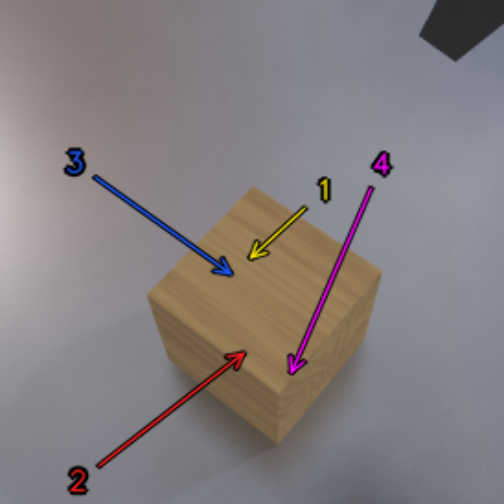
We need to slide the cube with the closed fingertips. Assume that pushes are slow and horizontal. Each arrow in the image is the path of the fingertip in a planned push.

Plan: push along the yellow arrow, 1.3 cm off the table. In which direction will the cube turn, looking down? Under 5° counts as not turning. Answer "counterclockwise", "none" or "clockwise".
counterclockwise
